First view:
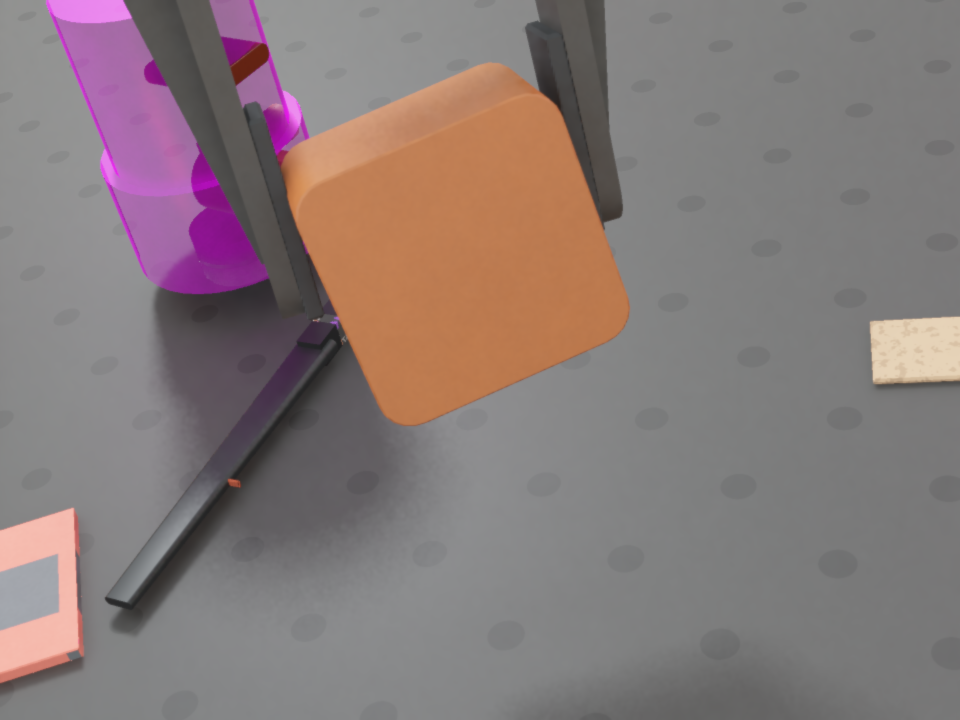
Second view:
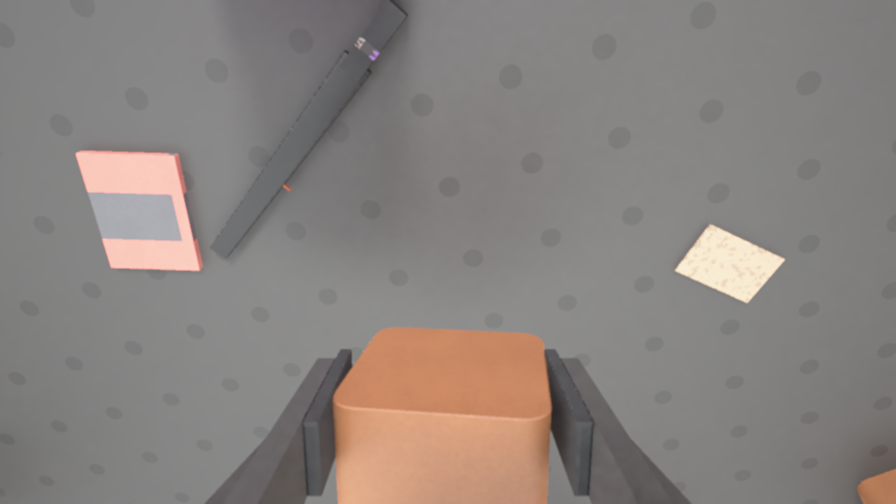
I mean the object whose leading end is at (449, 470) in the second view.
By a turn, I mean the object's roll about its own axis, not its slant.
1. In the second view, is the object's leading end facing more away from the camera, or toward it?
away
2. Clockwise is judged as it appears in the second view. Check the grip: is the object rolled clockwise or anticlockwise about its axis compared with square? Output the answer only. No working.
clockwise
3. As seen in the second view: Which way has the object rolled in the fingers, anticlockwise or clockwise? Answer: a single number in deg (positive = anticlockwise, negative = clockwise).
-7
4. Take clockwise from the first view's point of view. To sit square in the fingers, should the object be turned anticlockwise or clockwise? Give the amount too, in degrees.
clockwise, 7°
